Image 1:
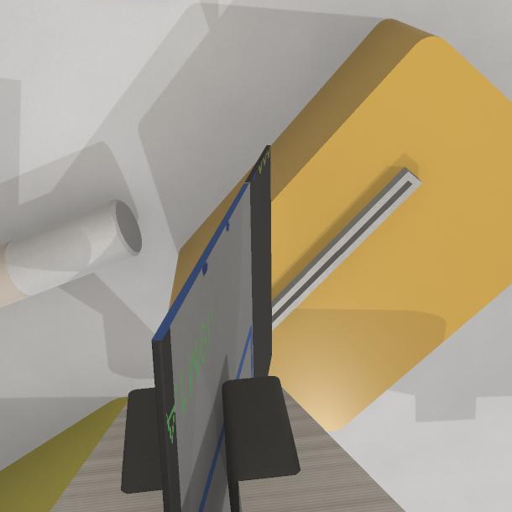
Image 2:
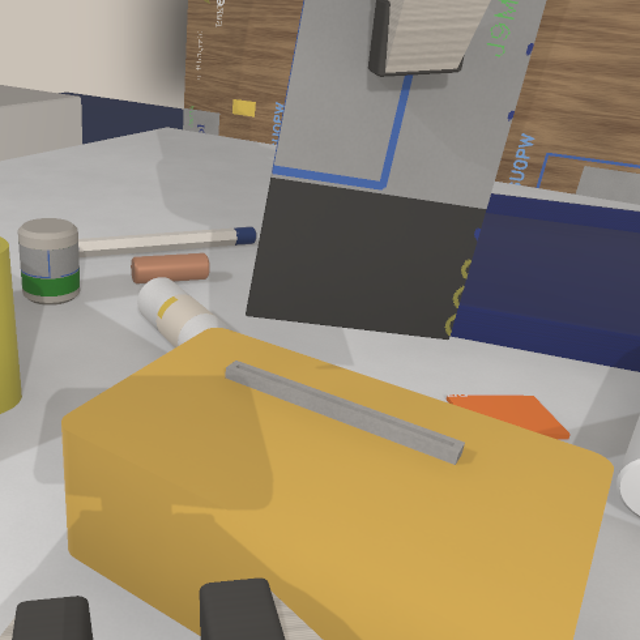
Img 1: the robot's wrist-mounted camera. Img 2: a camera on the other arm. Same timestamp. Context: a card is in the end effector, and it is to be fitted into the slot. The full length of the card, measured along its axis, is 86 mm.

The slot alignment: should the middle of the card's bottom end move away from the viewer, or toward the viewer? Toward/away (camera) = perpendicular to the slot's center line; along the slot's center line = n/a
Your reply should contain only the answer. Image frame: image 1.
Away
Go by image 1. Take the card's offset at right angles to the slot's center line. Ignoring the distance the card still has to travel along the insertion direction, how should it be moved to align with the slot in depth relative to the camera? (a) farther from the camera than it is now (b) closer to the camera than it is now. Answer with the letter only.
a
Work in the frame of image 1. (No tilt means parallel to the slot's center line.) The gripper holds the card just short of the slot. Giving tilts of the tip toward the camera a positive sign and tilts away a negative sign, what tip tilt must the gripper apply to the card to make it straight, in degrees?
+9°
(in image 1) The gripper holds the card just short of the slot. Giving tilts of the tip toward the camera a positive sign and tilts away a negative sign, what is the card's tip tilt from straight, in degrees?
-9°
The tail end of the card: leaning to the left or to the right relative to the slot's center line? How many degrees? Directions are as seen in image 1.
Left, 8°
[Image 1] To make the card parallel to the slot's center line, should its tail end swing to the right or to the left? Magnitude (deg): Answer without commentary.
Right, 8°
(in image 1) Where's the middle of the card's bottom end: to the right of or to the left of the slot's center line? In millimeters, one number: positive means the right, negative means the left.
-15.9
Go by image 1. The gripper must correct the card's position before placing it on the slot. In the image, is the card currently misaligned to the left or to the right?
To the left
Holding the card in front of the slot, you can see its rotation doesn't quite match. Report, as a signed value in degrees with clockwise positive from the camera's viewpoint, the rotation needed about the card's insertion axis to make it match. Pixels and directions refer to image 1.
+41 degrees
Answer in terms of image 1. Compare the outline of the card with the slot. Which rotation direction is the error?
Counterclockwise
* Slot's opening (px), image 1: (335, 256)
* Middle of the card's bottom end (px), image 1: (269, 254)
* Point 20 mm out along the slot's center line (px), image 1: (349, 300)
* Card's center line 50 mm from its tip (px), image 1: (235, 374)
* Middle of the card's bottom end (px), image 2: (349, 328)
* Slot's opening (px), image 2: (335, 401)
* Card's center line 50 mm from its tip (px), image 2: (398, 120)
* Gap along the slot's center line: 10.6 mm
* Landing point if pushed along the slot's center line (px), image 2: (342, 364)
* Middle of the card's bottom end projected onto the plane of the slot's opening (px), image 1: (267, 234)
